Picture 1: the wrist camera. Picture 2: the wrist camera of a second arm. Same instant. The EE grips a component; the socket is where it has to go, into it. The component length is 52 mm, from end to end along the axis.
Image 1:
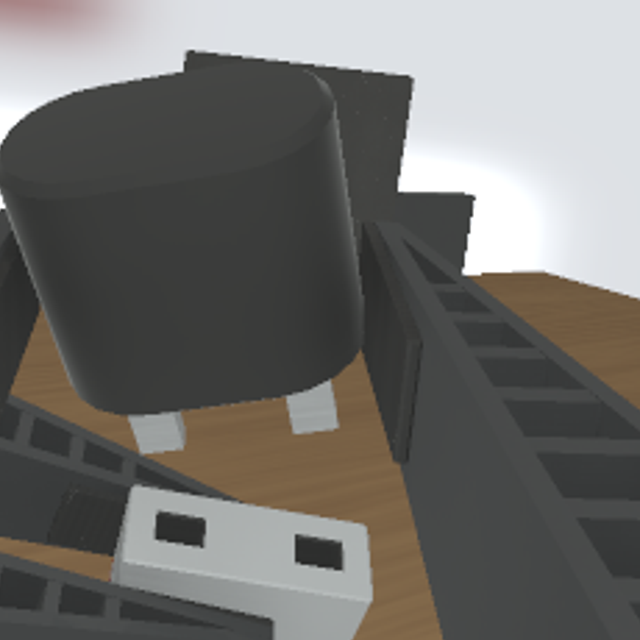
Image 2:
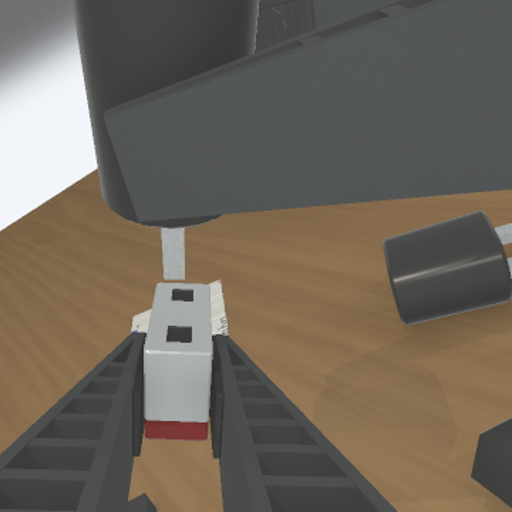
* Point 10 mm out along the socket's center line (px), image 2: (182, 273)
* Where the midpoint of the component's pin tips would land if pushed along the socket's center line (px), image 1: (208, 525)
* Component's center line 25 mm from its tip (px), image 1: (204, 298)
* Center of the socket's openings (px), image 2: (181, 313)

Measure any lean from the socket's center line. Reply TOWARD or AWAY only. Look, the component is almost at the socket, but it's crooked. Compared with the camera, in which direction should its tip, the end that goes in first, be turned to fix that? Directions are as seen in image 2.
TOWARD

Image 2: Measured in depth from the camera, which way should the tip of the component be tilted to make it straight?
Toward the camera
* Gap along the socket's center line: 21.4 mm
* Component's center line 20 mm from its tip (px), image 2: (172, 146)

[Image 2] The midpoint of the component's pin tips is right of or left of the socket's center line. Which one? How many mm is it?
1.8 mm left

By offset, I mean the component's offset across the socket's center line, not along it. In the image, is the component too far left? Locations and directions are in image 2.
Yes

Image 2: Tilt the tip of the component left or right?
Left

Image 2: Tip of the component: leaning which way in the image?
Right
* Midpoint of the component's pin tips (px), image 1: (239, 433)
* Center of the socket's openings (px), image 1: (250, 540)

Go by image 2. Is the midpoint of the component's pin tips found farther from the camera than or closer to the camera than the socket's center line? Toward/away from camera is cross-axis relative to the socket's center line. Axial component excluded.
Closer
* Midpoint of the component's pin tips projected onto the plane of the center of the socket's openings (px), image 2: (173, 324)

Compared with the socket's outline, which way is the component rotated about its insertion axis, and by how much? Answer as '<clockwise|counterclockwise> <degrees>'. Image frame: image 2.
counterclockwise 2
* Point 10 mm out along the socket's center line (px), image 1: (265, 500)
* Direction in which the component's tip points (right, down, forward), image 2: [0.01, 0.63, 0.78]

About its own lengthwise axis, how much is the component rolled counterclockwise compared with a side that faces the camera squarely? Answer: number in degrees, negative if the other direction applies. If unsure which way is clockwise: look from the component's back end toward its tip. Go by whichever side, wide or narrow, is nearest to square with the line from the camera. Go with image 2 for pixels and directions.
-2
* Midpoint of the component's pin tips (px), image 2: (174, 233)

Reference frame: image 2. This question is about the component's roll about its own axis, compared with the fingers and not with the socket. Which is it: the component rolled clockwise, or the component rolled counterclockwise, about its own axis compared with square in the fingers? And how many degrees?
0 deg

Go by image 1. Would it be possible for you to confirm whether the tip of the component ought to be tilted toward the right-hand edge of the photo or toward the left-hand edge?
It ought to be tilted toward the left-hand edge.

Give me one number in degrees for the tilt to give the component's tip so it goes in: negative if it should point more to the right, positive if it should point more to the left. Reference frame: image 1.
+23°
